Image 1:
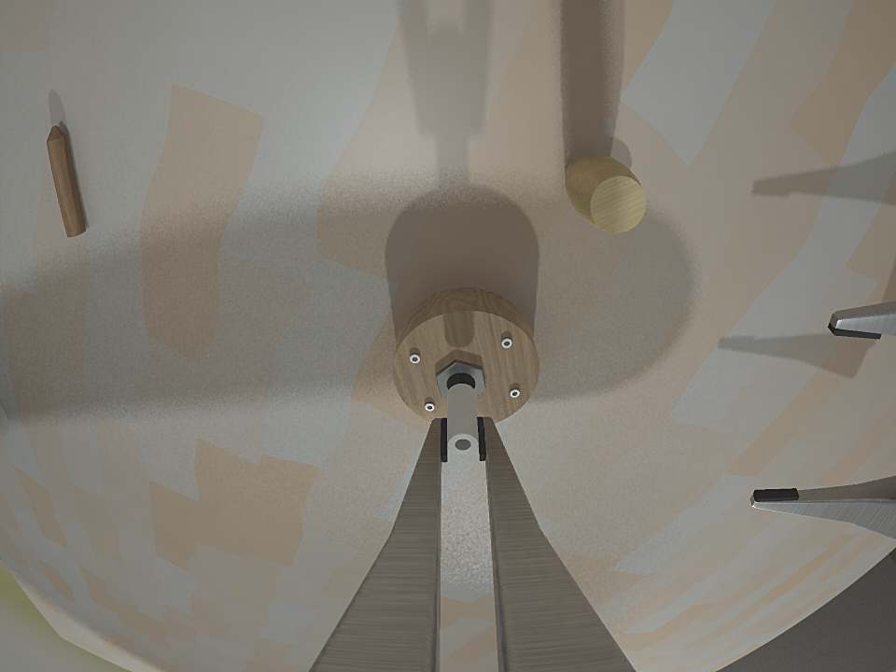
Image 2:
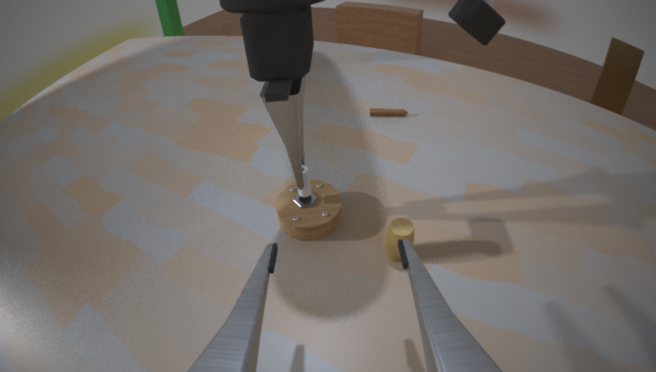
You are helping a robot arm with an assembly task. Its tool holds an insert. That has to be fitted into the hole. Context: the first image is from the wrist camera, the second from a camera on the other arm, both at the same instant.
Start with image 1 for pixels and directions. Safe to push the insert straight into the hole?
Yes. It's lined up and straight, so slide it straight in.
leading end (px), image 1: [461, 394]
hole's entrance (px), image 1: [461, 384]
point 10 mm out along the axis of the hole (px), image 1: [461, 400]
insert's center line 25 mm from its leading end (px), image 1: [462, 439]
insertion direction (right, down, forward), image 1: [0.00, -0.54, 0.84]
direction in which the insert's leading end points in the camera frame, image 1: [0.00, -0.53, 0.85]
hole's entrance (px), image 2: [305, 198]
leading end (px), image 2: [304, 192]
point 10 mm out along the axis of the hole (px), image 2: [304, 190]
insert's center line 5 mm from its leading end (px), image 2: [304, 188]
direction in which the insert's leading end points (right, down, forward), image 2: [0.05, 0.72, 0.69]
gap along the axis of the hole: 7.0 mm
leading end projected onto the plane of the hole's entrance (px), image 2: [305, 198]
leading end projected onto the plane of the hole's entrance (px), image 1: [461, 383]
